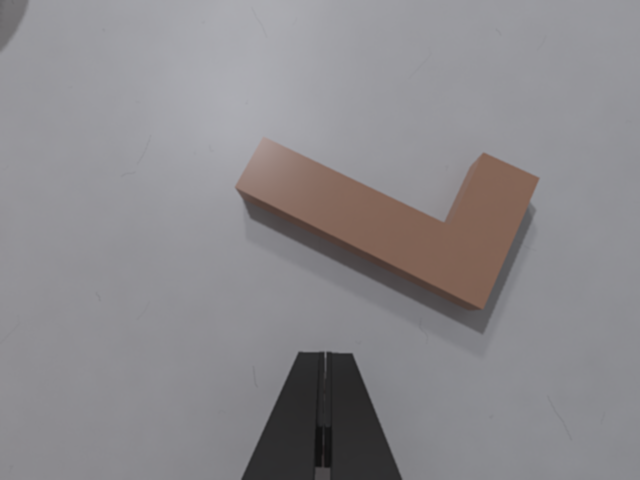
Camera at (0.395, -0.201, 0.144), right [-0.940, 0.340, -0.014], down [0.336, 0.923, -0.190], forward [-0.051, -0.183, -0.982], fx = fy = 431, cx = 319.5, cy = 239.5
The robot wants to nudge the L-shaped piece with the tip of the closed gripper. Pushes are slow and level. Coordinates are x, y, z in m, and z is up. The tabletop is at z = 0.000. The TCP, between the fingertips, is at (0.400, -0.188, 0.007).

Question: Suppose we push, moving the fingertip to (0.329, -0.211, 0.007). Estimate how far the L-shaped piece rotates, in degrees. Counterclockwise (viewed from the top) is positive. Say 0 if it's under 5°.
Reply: 35
